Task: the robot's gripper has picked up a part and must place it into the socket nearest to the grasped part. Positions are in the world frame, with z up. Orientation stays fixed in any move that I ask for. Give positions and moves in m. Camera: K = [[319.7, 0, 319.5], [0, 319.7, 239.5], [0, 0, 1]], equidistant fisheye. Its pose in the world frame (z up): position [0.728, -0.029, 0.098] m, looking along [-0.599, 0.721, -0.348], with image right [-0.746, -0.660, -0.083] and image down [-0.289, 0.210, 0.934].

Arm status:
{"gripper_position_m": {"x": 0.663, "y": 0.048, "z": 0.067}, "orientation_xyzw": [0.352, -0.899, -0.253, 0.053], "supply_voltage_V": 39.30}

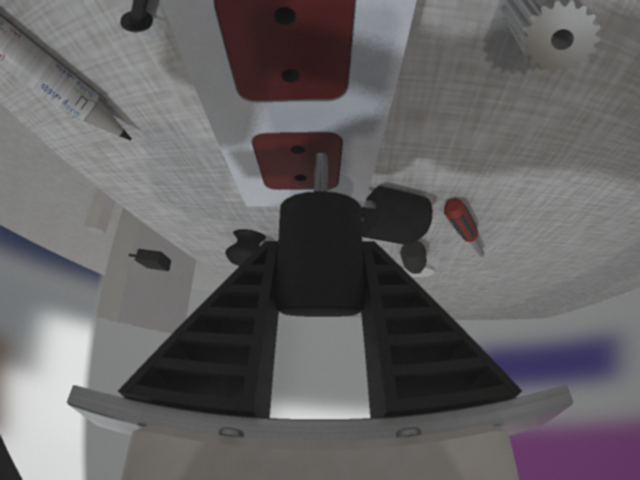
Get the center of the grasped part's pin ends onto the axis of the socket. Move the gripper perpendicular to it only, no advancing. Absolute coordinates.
{"x": 0.667, "y": 0.055, "z": 0.068}
